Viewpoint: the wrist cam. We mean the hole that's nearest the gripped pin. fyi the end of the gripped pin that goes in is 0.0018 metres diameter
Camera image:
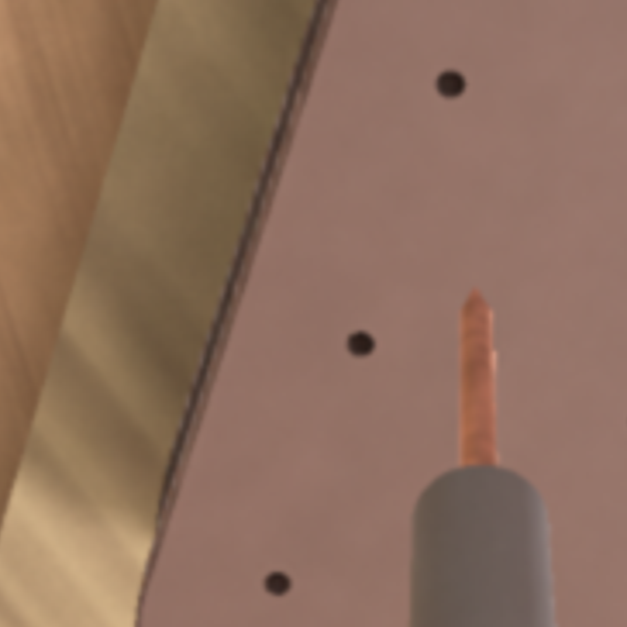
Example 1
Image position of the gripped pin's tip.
(475, 289)
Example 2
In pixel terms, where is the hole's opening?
(450, 84)
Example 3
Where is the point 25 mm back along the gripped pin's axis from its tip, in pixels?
(481, 578)
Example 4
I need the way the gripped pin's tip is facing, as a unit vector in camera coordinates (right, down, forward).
[-0.01, -0.31, 0.95]
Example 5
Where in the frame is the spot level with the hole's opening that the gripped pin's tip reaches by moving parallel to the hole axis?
(471, 73)
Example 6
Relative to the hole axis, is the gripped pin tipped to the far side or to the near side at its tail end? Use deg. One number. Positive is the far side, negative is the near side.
0
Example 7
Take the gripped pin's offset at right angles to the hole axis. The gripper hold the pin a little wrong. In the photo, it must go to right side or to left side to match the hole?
Left side
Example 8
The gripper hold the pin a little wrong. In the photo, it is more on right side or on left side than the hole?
Right side
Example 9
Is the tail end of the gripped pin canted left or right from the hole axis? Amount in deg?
0°
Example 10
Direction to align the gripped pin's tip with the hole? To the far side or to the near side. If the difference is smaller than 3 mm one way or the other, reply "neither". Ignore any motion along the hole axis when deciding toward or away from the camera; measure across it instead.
neither
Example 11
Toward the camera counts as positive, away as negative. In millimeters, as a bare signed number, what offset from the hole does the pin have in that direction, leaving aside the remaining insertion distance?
0.8
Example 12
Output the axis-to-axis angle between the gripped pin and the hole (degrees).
0°
